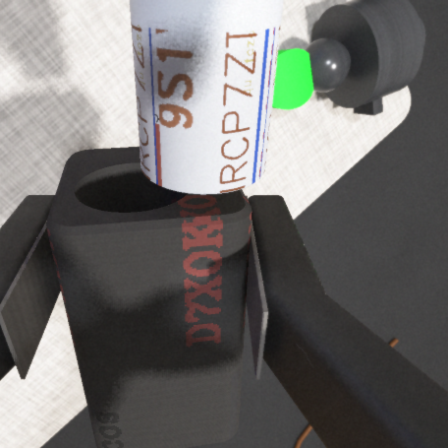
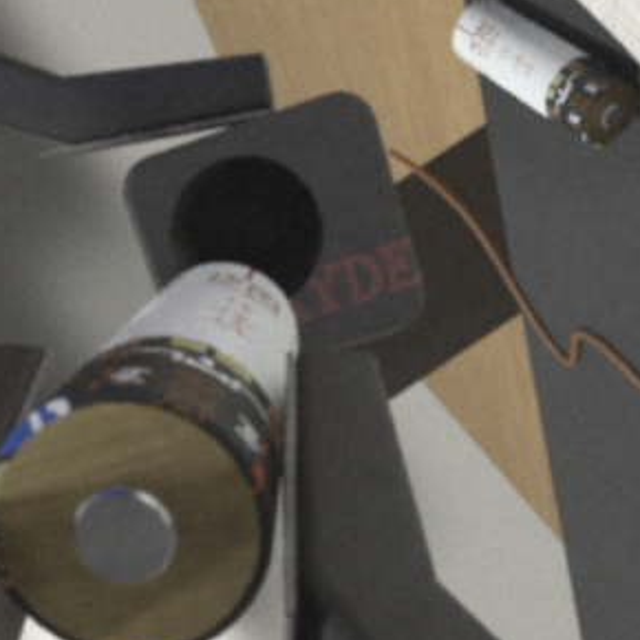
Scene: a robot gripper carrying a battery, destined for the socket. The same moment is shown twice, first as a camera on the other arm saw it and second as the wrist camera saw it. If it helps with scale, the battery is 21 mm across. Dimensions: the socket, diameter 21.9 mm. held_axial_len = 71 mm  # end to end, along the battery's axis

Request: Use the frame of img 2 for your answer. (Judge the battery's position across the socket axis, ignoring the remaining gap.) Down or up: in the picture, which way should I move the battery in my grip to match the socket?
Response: up
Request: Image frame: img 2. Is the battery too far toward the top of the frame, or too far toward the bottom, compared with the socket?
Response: Too far toward the bottom
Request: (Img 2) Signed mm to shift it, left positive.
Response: -3 mm
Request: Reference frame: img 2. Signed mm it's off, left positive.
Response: 3 mm
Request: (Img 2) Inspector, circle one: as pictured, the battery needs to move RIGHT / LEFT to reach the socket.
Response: Right
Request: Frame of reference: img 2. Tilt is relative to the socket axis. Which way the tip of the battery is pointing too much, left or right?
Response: It points too much to the right.
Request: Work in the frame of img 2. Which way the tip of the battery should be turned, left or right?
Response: It should be turned to the left.
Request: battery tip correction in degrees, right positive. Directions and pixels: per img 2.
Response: -2
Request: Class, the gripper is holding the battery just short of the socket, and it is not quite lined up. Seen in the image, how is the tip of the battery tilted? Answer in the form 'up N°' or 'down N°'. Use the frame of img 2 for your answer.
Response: up 2°
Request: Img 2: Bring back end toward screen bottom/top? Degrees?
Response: Toward screen top, 2°
